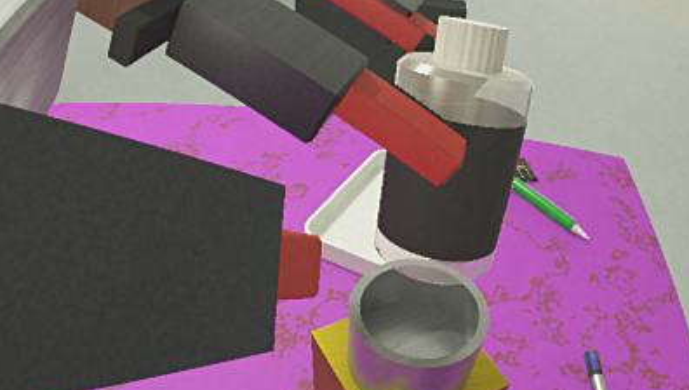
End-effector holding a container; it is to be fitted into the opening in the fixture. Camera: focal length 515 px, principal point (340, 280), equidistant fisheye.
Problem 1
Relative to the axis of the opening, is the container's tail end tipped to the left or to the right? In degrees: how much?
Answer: right, 1°
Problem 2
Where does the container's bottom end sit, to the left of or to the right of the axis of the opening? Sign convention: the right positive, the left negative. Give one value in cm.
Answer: 0.05
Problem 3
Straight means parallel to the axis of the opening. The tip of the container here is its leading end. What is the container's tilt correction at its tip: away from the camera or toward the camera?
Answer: The tip needs 14° away from the camera.
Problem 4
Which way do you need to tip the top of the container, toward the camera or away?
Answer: toward
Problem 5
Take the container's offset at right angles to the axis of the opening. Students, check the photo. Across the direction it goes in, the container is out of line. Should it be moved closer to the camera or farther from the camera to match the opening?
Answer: Closer
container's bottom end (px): (432, 254)
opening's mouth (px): (420, 308)
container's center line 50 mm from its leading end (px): (461, 100)
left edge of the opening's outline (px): (361, 296)
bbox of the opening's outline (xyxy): [360, 265, 479, 358]
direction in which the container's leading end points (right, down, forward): [-0.09, 0.83, 0.55]
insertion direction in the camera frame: [-0.02, 0.69, 0.73]
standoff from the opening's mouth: 2.35 cm
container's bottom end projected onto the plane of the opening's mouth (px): (422, 302)
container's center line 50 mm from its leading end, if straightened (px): (457, 114)
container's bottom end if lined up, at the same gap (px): (429, 260)
